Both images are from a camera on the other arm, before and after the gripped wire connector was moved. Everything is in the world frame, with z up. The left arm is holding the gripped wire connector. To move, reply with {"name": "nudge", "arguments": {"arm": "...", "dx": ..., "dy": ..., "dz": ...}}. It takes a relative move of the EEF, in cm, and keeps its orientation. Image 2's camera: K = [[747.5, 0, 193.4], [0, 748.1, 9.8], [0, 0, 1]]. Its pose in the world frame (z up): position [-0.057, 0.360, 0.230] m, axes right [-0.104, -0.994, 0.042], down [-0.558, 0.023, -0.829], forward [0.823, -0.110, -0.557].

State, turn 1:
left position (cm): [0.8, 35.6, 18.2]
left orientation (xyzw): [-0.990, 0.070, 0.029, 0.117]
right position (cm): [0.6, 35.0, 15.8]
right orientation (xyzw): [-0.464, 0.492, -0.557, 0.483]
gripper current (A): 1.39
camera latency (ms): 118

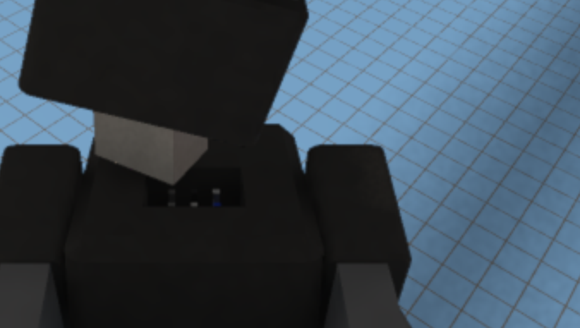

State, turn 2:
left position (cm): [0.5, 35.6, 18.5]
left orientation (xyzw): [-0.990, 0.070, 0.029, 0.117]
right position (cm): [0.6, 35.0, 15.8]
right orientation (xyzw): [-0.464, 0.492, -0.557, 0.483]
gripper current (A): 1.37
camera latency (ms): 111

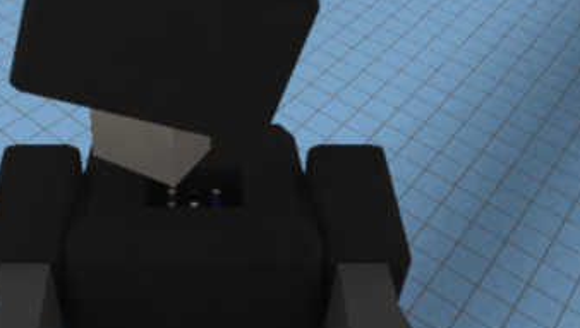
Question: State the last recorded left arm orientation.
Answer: [-0.990, 0.070, 0.029, 0.117]
